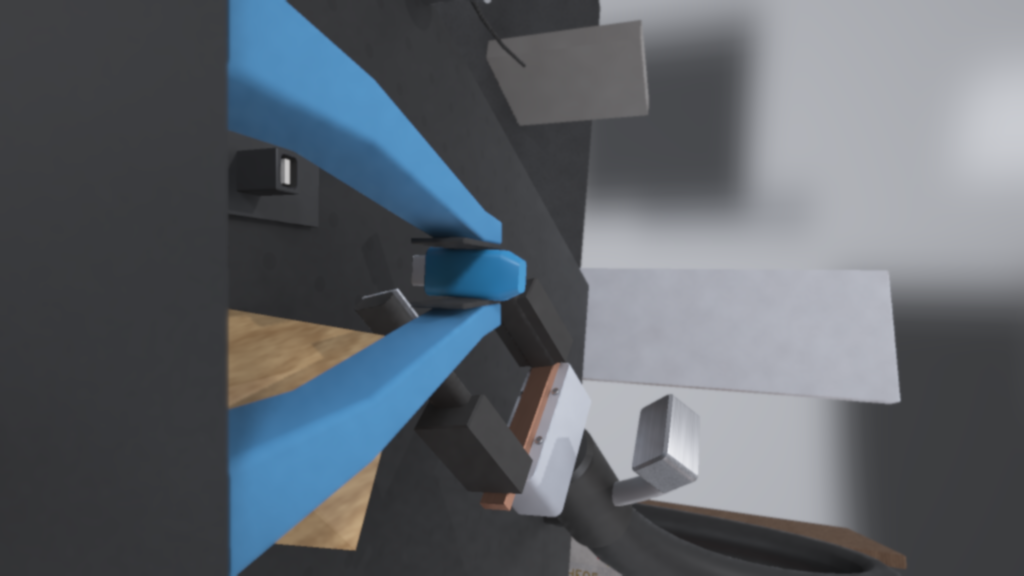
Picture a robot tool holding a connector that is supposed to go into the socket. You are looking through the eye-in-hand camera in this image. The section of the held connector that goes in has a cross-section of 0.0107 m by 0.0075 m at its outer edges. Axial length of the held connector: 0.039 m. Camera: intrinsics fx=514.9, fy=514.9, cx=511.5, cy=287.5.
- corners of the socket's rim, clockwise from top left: (280,152), (297,158), (296,189), (280,185)
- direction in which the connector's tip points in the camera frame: [-0.95, -0.07, 0.31]
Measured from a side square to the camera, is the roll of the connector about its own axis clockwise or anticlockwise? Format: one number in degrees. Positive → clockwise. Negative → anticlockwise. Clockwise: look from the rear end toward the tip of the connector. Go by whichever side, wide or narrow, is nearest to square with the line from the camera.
-1.1
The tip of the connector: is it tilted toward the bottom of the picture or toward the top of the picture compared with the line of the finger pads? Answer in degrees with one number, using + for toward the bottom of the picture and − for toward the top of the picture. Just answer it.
-2.6
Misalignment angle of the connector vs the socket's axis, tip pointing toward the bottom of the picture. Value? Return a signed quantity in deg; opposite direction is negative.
-2.6
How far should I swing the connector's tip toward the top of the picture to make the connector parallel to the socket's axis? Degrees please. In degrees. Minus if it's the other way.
-2.6
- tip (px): (416,270)
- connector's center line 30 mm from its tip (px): (495,275)
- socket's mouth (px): (288,171)
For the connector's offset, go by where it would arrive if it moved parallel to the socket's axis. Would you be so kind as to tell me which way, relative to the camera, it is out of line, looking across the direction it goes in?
Away from the camera
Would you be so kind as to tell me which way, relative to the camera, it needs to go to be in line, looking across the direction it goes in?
Toward the camera
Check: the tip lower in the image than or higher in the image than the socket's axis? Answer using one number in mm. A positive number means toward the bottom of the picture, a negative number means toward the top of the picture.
36
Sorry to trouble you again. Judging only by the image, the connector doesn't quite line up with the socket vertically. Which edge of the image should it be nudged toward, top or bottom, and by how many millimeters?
Top, 36 mm
